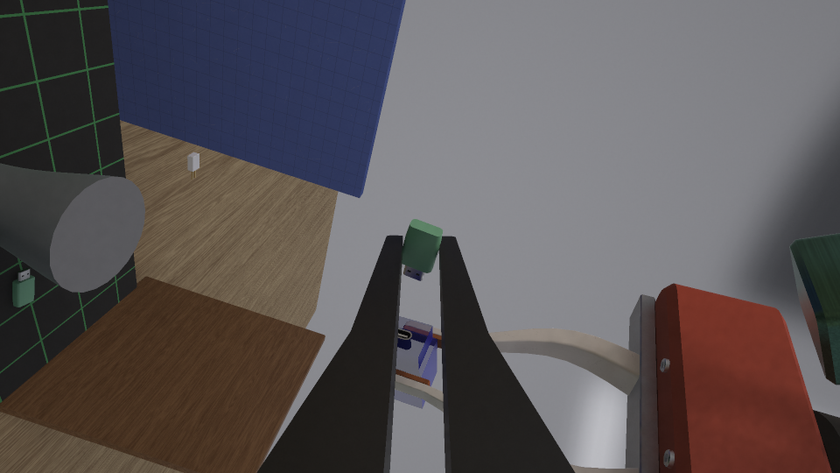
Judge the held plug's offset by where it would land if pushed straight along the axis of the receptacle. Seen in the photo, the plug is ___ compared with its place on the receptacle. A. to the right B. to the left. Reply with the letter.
A
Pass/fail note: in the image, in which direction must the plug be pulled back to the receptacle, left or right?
Left
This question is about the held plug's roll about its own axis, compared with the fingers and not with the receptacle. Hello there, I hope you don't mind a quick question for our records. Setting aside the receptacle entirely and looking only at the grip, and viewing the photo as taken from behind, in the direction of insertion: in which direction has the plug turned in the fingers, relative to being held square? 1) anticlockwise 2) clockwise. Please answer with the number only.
2
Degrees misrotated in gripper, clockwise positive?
+18°
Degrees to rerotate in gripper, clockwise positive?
-18°
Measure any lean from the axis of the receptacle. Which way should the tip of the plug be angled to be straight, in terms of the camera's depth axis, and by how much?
Toward the camera, 3°
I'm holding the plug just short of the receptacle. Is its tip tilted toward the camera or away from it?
Away from the camera.
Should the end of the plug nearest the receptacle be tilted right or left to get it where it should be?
right
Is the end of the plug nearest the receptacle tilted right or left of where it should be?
left
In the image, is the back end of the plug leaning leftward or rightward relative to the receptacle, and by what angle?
Rightward, 12°
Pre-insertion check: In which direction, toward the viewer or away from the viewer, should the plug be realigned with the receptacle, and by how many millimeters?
Toward the viewer, 17.9 mm
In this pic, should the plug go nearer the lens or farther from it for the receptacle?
Nearer
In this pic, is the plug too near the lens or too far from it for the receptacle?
Too far
